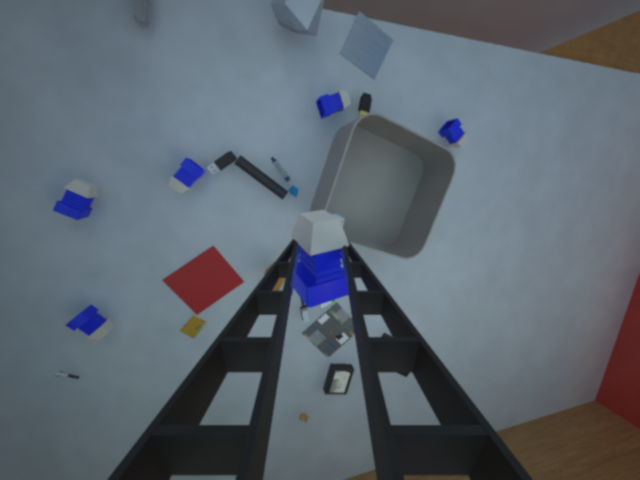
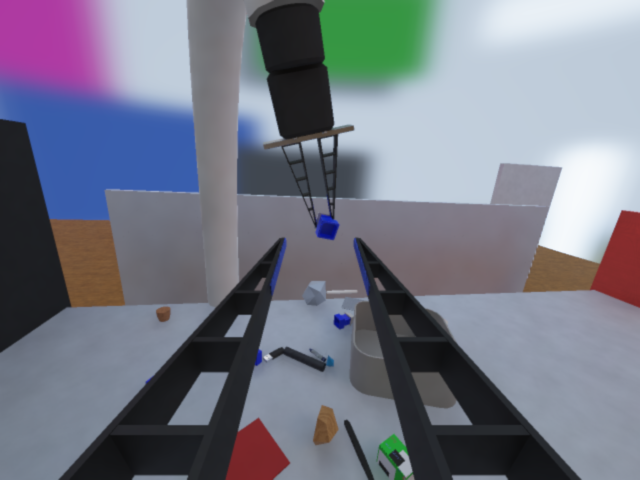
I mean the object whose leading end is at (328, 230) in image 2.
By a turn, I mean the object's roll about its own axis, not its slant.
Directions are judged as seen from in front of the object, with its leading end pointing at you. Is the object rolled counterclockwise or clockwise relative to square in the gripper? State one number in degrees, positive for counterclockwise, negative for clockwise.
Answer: -28

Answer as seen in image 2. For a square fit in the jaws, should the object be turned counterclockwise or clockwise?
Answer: Counterclockwise

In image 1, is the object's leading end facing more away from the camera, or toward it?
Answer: Away

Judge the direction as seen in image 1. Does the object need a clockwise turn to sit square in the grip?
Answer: Yes
